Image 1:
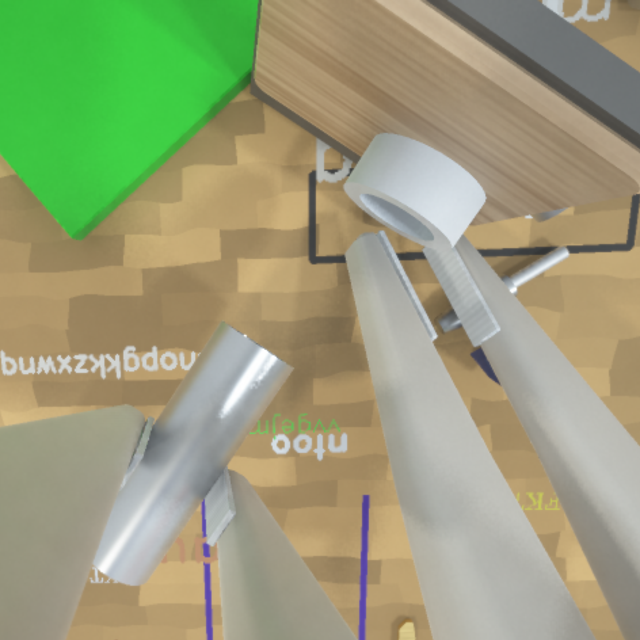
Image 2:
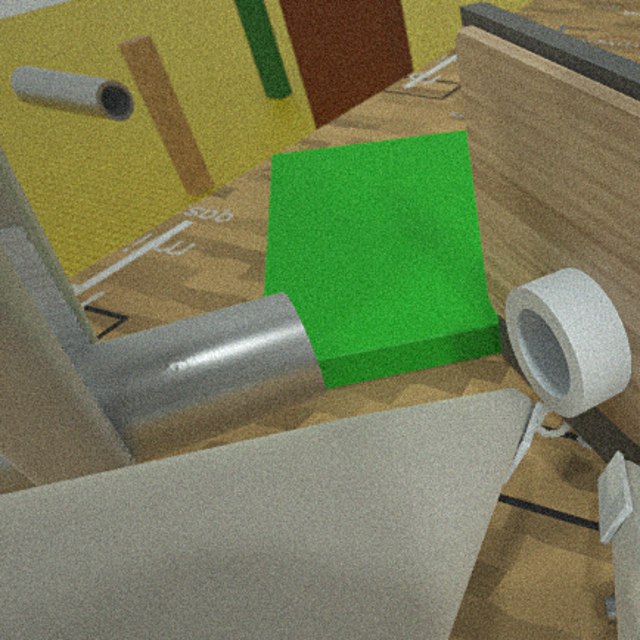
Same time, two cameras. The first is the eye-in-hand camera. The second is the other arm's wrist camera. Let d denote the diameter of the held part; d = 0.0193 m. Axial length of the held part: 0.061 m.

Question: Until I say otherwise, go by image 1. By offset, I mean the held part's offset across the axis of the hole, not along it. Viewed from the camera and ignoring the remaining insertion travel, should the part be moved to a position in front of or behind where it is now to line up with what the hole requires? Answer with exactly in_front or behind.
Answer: behind
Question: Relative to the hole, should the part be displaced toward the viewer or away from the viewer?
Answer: Away from the viewer
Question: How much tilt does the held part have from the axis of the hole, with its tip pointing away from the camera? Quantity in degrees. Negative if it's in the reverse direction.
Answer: 4
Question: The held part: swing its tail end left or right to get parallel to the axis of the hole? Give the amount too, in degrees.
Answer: 1° right
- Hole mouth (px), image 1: [396, 217]
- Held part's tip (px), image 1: [257, 344]
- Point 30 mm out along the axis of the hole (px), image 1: [321, 328]
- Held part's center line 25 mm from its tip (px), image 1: [196, 435]
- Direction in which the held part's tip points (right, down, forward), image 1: [0.54, -0.82, -0.17]
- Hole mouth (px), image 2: [542, 354]
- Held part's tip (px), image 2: [303, 345]
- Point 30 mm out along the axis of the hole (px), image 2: [405, 417]
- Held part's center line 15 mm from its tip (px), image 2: [209, 375]
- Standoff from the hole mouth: 40.3 mm
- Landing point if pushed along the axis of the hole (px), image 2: [504, 269]
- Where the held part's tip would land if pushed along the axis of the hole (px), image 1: [365, 178]
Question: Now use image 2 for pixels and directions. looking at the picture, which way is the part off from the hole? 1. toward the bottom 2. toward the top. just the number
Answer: 2
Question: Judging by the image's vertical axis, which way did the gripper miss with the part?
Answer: Up
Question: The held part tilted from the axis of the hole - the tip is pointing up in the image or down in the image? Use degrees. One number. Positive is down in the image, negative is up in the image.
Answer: 3
